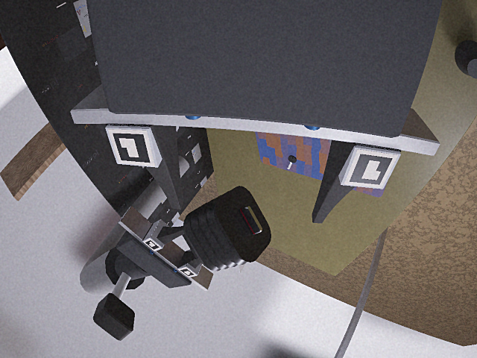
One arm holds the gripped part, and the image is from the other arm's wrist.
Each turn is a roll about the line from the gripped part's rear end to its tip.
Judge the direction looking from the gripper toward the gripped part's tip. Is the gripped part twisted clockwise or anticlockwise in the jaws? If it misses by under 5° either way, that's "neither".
anticlockwise
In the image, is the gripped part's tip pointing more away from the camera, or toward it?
toward
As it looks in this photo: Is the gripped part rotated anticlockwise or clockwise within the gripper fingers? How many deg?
clockwise, 23.8°
